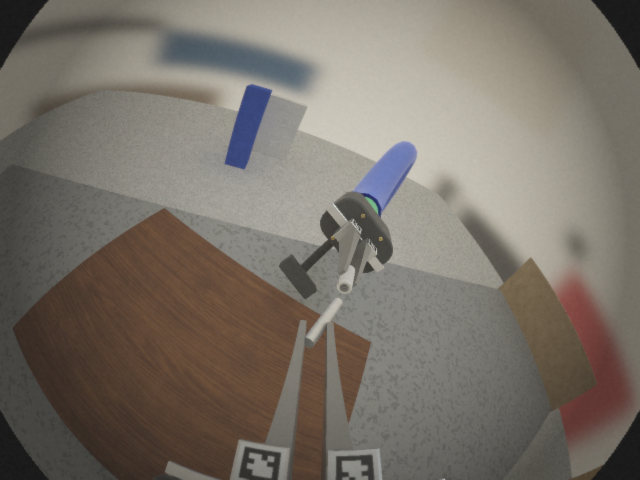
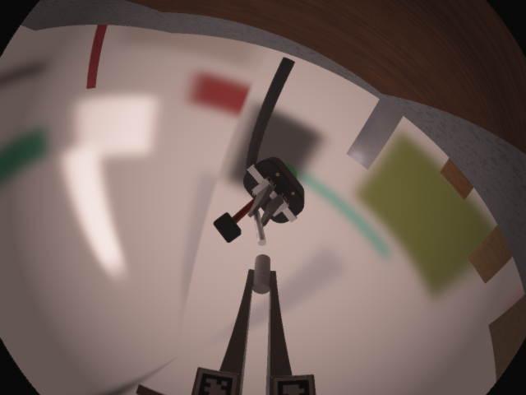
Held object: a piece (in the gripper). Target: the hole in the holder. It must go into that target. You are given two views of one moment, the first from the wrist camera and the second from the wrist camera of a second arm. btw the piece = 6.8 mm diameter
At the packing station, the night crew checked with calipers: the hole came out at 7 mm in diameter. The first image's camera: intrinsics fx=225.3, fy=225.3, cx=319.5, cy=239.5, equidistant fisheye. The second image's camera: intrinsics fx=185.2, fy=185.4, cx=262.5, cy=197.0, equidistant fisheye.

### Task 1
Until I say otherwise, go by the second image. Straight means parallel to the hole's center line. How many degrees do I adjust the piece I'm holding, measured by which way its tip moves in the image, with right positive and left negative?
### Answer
-10.5°
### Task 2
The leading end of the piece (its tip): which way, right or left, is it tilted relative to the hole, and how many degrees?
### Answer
Right, 10.5°
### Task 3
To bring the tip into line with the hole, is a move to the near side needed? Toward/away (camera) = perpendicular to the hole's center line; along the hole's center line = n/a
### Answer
no
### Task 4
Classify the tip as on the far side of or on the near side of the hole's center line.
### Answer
near side
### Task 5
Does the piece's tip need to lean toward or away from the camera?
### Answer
It needs to lean toward the camera.
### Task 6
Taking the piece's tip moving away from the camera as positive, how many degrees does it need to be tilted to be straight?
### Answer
-5.5°
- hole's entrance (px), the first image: (344, 288)
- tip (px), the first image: (337, 302)
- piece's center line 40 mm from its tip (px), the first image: (311, 337)
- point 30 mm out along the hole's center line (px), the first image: (338, 312)
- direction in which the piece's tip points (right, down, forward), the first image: [0.40, -0.24, 0.88]
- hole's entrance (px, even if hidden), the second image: (262, 259)
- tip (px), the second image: (262, 242)
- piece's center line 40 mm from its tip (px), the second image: (256, 215)
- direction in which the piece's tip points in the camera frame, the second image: [0.14, 0.48, -0.87]
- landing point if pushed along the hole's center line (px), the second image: (261, 258)
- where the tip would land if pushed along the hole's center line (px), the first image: (341, 287)
